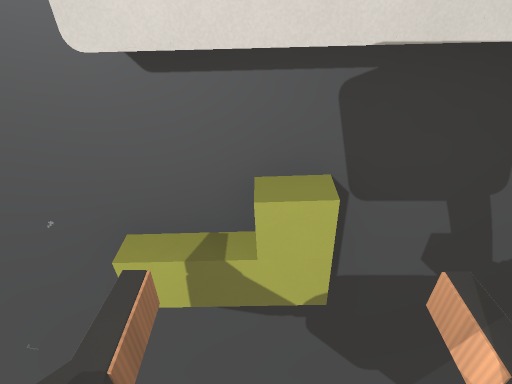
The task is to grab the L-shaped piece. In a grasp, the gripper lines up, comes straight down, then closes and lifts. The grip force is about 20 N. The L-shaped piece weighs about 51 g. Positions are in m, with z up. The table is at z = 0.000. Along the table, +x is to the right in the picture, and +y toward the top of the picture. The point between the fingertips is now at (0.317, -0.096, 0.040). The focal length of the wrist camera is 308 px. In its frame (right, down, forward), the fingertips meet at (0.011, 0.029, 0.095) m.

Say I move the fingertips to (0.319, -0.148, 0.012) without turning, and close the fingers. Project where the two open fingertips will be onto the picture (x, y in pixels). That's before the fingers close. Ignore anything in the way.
(195, 310) and (374, 311)

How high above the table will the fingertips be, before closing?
0.012 m

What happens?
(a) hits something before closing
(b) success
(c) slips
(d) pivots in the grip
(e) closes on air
e

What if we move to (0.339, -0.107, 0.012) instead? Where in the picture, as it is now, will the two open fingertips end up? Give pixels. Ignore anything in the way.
(234, 248) and (447, 249)

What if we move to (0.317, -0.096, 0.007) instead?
(179, 218) and (393, 219)

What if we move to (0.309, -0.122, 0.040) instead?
(145, 333) and (386, 335)

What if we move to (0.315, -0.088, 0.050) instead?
(130, 298) and (453, 300)
